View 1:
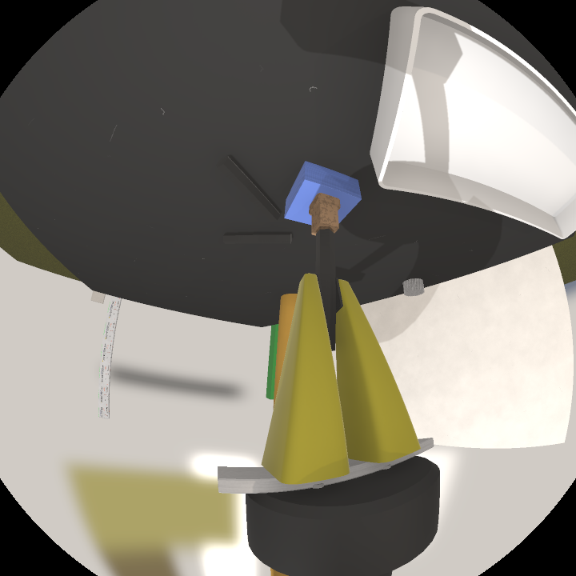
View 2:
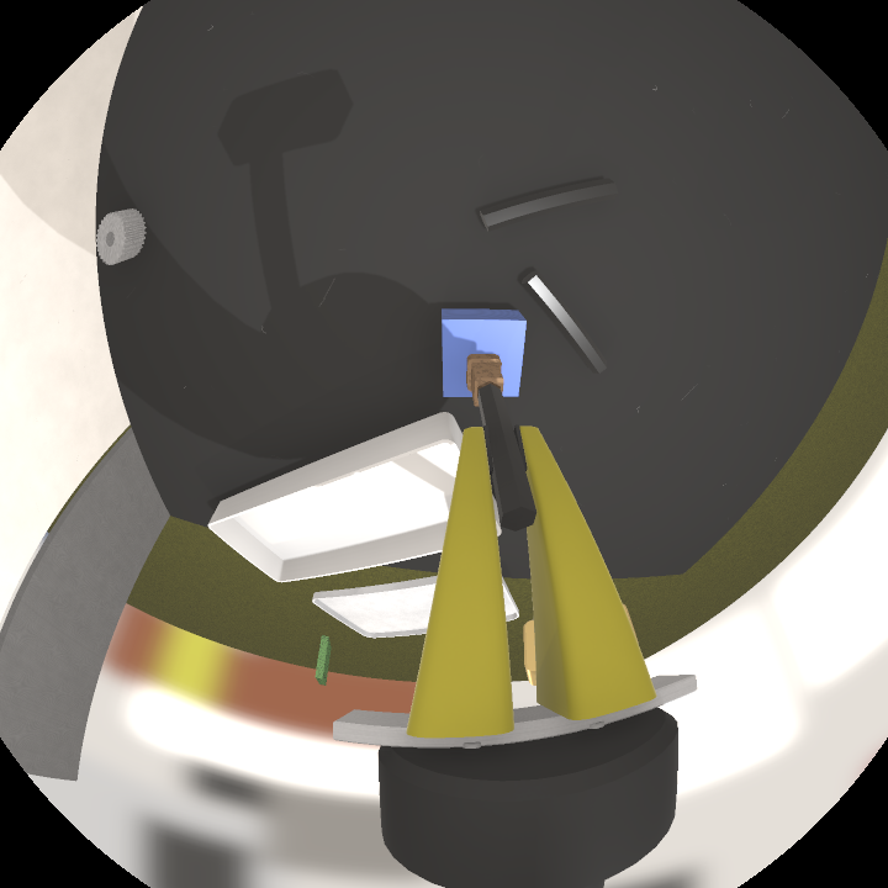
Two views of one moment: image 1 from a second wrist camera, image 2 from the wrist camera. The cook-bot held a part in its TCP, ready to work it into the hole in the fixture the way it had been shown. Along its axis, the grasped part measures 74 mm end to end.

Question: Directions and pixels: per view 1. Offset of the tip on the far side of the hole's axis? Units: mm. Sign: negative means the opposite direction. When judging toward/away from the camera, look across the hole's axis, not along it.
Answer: -0.1
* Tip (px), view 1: (325, 233)
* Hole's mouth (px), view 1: (324, 231)
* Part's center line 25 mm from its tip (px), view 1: (325, 267)
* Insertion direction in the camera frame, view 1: [0.07, -0.94, 0.32]
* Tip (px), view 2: (489, 394)
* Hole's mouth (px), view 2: (488, 392)
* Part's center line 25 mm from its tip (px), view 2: (496, 424)
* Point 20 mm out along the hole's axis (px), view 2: (494, 415)
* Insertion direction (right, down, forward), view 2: [-0.02, -0.62, 0.78]
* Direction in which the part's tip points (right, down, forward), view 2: [-0.01, -0.62, 0.78]
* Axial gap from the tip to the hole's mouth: 1.9 mm
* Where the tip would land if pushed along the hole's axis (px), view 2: (488, 392)
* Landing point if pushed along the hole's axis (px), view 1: (325, 231)
